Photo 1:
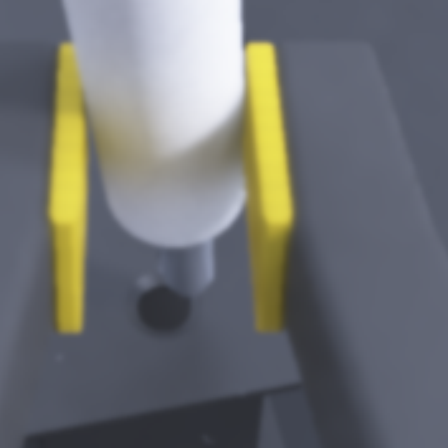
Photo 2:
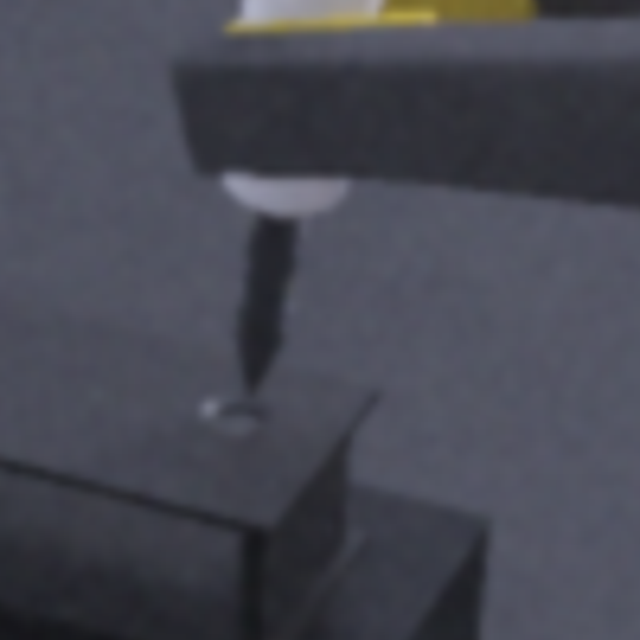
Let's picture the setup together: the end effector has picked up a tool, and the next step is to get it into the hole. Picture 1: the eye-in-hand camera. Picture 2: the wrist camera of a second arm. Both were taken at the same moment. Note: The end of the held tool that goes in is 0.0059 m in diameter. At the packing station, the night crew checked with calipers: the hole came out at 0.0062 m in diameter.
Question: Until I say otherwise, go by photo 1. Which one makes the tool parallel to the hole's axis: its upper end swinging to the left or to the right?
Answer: Right
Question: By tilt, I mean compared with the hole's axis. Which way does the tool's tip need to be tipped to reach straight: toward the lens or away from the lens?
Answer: Toward the lens, by 10°.
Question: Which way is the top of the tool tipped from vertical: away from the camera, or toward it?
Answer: toward
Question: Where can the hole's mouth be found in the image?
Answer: (164, 304)
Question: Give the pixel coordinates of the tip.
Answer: (191, 297)
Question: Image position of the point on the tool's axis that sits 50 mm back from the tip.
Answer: (164, 96)
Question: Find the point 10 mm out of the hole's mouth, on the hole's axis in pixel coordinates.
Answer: (165, 258)
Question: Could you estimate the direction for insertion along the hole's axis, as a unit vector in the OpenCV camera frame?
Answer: [0.00, 0.60, 0.80]
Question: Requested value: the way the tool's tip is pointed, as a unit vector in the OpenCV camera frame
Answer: [0.08, 0.45, 0.89]
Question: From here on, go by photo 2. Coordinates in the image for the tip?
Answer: (250, 395)
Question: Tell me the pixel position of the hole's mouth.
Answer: (236, 415)
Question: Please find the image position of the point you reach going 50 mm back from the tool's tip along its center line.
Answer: (307, 31)
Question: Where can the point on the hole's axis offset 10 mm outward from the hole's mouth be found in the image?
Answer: (238, 341)
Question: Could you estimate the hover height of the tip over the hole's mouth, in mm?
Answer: 1.2 mm
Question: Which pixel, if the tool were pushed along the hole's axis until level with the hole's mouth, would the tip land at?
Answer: (250, 403)
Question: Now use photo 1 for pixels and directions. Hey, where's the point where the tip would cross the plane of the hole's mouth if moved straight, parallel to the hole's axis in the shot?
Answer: (191, 303)
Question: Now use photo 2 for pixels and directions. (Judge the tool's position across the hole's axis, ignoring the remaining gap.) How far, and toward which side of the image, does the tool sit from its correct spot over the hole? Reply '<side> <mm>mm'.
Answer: right 1.6mm
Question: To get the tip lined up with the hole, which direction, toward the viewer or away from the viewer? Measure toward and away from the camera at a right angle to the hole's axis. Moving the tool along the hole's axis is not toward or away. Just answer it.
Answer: Toward
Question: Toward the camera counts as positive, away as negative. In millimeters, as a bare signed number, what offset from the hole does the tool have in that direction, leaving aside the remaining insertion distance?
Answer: -2.7
